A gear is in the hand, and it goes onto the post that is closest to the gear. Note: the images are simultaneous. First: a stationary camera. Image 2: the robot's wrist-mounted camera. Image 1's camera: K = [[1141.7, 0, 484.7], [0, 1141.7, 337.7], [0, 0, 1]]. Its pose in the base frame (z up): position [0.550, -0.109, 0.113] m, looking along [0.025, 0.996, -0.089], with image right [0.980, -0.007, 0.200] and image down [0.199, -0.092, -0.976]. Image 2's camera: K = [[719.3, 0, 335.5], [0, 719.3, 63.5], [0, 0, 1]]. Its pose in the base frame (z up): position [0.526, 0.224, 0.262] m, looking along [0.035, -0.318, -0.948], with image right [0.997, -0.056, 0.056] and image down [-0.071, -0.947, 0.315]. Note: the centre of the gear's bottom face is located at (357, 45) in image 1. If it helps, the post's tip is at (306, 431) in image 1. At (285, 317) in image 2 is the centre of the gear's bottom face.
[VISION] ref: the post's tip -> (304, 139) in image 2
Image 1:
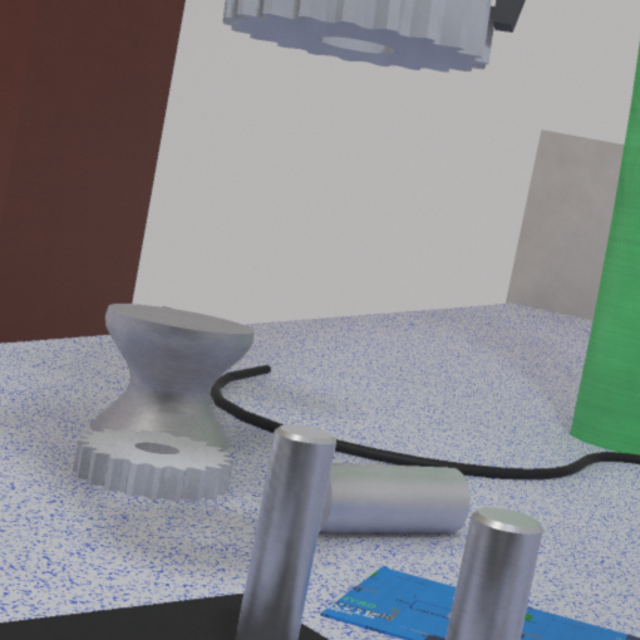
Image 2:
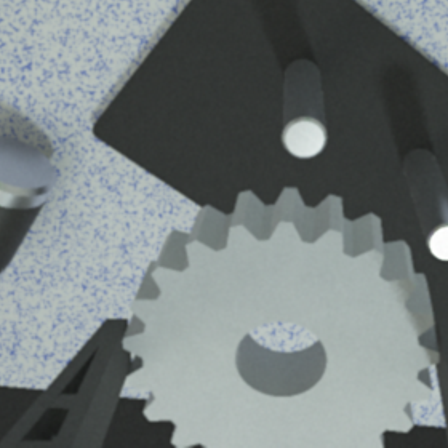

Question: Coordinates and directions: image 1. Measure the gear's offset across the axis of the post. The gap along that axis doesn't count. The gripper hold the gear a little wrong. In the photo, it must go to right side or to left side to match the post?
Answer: Right side
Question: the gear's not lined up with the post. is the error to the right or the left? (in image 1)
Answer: to the left
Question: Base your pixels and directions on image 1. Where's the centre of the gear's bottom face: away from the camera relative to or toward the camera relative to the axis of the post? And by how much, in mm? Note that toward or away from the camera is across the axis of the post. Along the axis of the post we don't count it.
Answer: away, 1 mm
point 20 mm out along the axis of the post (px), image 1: (324, 341)
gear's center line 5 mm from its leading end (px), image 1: (360, 21)
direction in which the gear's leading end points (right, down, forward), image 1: [-0.14, 0.99, 0.09]
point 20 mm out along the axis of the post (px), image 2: (305, 169)
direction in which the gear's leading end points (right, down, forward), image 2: [0.00, -0.32, 0.95]
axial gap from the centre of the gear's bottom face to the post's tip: 83 mm
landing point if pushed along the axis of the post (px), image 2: (288, 138)
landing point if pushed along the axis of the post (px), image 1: (284, 426)
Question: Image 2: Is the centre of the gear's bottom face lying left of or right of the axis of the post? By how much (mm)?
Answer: left, 5 mm
